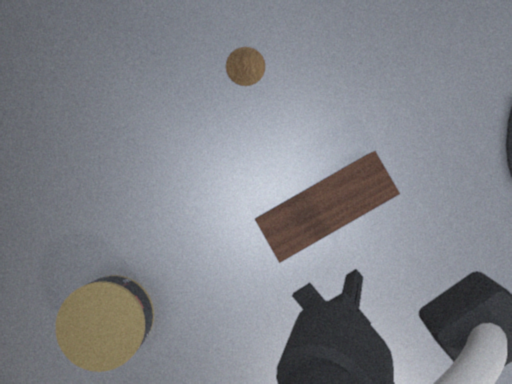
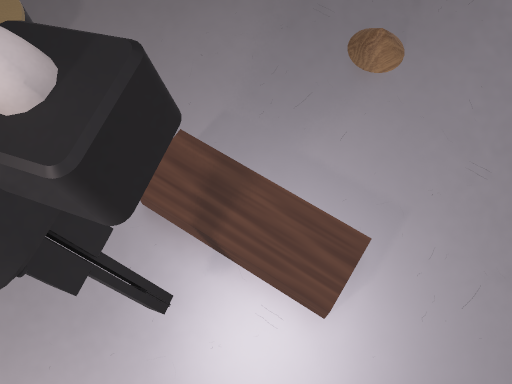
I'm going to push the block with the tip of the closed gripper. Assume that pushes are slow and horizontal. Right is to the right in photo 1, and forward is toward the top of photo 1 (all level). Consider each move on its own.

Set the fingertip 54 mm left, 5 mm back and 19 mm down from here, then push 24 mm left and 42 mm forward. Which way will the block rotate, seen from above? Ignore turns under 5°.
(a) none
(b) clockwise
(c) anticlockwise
b

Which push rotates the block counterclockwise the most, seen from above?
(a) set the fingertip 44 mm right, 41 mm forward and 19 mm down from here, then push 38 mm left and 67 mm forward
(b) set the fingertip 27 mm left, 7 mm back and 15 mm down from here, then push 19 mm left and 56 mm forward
(a)

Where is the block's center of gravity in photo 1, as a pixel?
(324, 206)

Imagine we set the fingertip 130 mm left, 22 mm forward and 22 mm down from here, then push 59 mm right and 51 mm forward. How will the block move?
It slides, and turns clockwise by about 10° (seen from above).

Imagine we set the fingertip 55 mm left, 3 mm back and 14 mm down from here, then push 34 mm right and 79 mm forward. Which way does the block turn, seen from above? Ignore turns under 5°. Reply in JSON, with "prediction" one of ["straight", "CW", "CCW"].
{"prediction": "CW"}

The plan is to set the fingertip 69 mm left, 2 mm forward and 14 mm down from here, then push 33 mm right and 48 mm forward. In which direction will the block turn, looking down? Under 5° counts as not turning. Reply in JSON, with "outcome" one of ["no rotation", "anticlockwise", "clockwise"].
{"outcome": "clockwise"}
